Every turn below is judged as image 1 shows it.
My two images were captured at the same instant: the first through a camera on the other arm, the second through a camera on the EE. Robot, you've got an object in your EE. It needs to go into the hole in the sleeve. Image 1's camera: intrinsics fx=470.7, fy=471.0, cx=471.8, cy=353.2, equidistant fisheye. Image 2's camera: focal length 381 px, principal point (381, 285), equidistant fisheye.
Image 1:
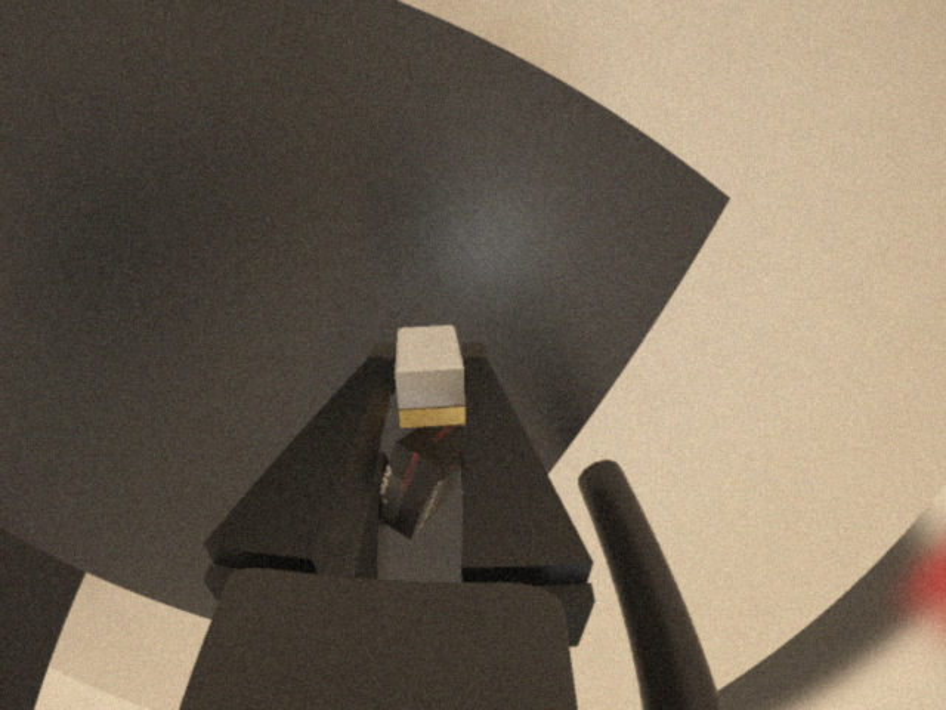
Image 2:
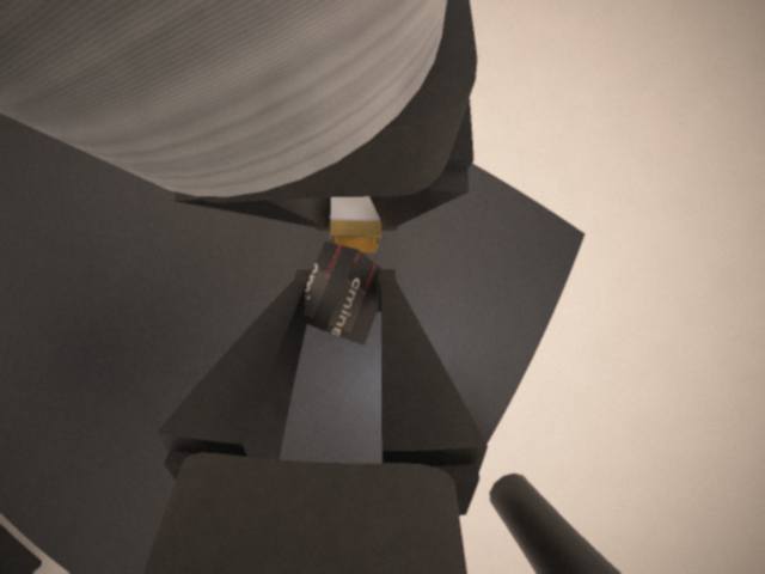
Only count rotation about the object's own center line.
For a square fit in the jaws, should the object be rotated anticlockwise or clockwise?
anticlockwise
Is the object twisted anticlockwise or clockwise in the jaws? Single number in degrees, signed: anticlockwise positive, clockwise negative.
-25.9
